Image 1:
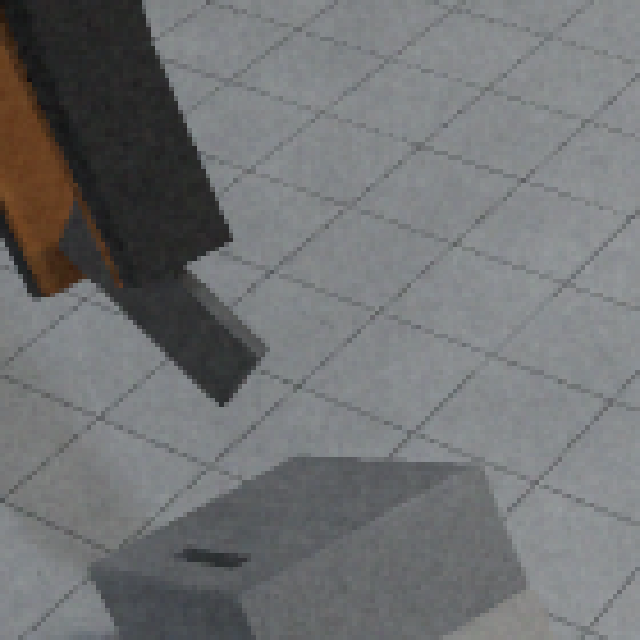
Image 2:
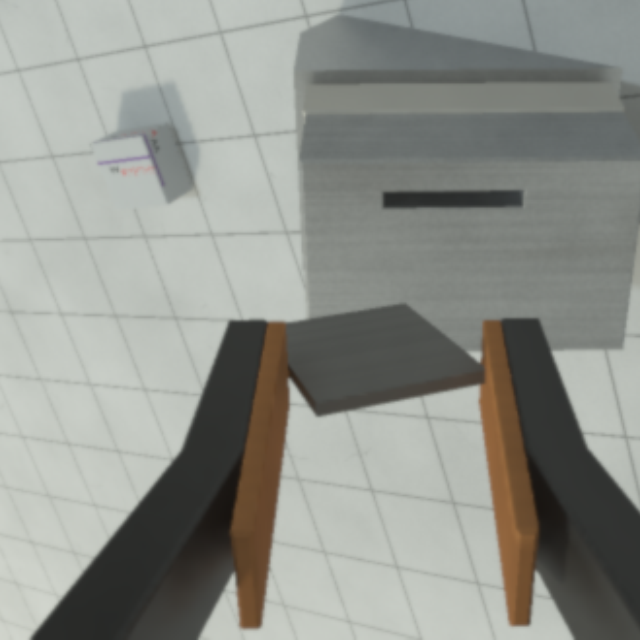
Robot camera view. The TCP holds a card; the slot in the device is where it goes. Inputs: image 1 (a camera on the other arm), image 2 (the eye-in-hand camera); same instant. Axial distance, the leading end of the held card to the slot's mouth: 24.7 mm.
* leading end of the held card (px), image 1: [244, 380]
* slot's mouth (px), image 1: [208, 557]
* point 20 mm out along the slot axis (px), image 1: [152, 435]
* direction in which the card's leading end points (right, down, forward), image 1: [0.71, 0.69, 0.16]
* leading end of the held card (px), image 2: [335, 320]
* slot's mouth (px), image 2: [453, 199]
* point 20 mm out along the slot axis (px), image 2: [463, 258]
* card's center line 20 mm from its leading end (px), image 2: [375, 362]
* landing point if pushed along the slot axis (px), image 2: [338, 241]
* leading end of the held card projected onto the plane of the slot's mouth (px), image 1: [315, 539]

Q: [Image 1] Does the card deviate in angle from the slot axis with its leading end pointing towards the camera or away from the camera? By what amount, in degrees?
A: 13° towards

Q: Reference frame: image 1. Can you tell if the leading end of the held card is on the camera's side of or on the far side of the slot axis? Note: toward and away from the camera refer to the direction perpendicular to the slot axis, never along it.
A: camera's side

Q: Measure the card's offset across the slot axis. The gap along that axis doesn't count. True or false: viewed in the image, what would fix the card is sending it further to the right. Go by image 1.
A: False

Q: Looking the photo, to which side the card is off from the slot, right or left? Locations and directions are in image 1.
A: Right

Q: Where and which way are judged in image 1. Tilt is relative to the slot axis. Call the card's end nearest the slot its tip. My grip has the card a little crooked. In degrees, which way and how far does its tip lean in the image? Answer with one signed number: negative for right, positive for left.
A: -22°

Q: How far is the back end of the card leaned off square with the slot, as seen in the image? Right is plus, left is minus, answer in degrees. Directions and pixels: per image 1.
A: -22°
